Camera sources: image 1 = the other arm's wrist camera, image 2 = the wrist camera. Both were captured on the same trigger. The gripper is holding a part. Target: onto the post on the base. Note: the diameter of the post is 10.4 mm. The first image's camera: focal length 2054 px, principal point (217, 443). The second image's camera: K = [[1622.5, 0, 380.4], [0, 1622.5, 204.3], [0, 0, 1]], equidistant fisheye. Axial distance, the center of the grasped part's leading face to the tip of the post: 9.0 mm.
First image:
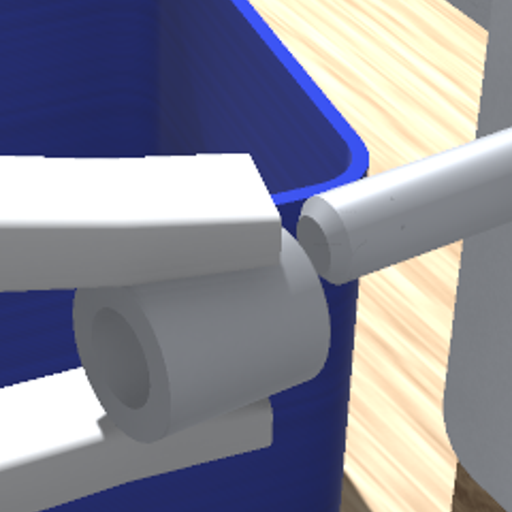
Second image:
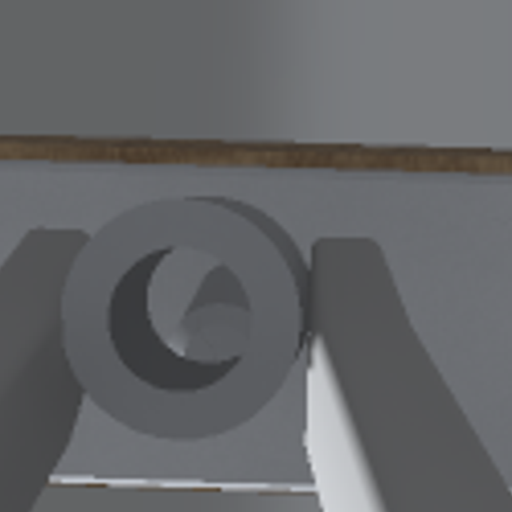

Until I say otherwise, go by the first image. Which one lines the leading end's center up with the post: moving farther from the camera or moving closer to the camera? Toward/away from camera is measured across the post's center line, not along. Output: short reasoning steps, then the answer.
Leading end at (279, 299), post at (313, 245)
Gap along the axis ≈ 9.0 mm
Pushed straight on, it lands at (348, 273)
Its miss has a component of 23.3 px closer to the camera
Scale that way ≈ 4.26 px/mm
Offset = 23.3 / 4.26 = 5.5 mm
Final answer: farther

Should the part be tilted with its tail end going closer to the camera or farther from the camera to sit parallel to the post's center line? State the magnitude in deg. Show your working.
If it were straight, the part would be seen about 64° from end-on
It's seen about 59° from end-on
Its tail end leans 64 - 59 = 5° closer to the camera, so its leading end points farther from the camera
Final answer: farther, 5°
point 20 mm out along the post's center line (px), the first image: (159, 300)
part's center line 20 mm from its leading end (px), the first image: (124, 357)
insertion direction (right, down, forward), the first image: [0.85, -0.34, 0.40]
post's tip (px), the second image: (219, 360)
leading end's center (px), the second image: (208, 300)
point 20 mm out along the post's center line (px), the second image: (205, 401)
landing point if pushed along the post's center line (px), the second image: (214, 288)

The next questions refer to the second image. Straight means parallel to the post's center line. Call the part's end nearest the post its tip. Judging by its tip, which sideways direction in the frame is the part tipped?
Right

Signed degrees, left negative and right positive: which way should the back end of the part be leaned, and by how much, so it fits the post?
+3°
